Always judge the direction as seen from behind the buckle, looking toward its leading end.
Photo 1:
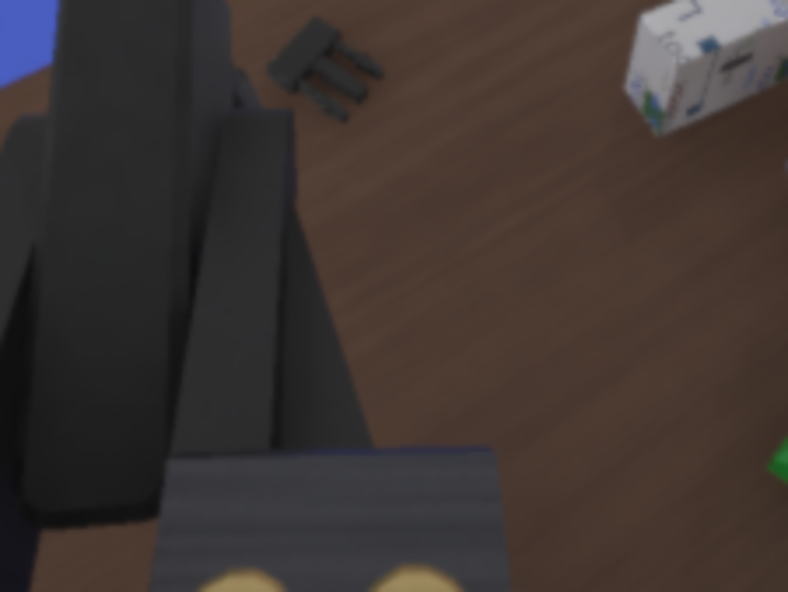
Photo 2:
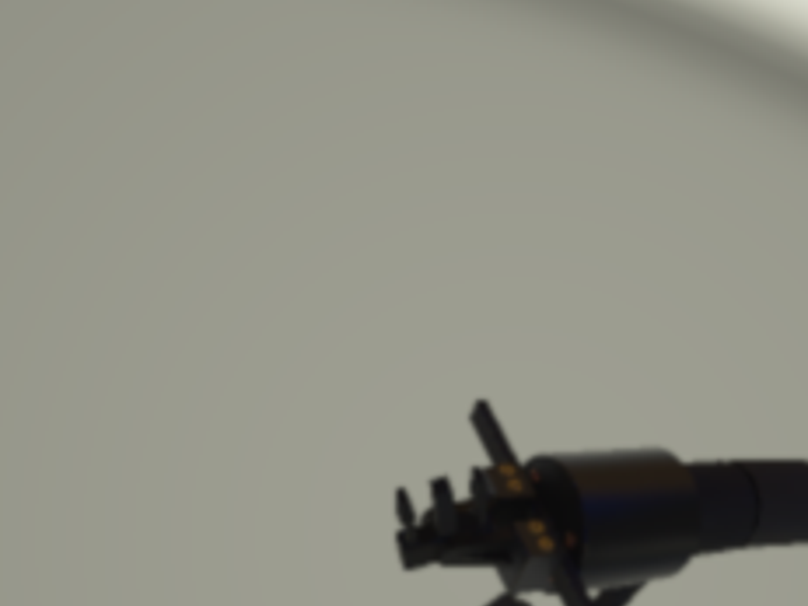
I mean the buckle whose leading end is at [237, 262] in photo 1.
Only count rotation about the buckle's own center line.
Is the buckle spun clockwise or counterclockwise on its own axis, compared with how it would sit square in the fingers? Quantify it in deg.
counterclockwise, 3°
